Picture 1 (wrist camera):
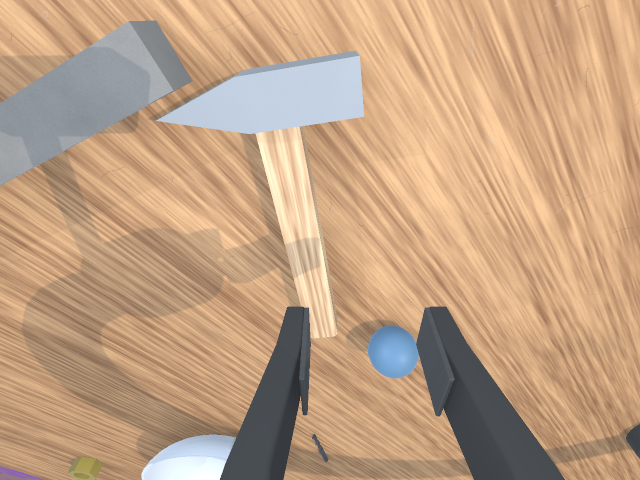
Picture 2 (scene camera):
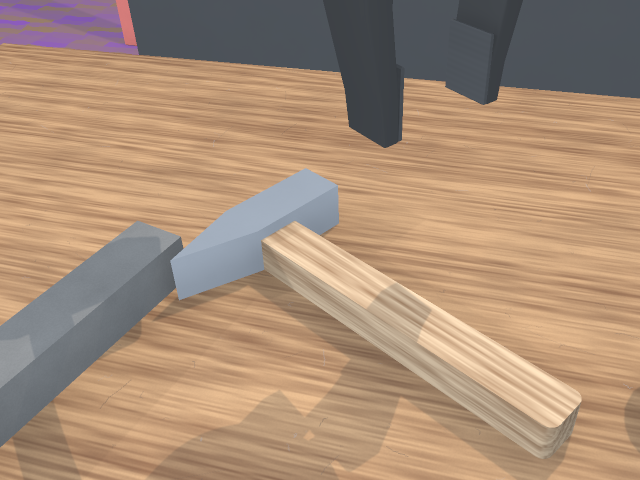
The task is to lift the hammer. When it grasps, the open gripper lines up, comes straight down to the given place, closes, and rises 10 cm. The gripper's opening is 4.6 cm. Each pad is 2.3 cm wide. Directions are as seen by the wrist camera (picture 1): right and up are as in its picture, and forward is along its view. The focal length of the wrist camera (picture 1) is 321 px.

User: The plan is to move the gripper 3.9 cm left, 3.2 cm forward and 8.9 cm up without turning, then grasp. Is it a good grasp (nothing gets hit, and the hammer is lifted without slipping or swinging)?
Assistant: No.

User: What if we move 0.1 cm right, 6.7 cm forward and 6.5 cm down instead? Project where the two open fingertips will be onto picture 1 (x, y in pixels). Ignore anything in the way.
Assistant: (314, 401) and (388, 401)
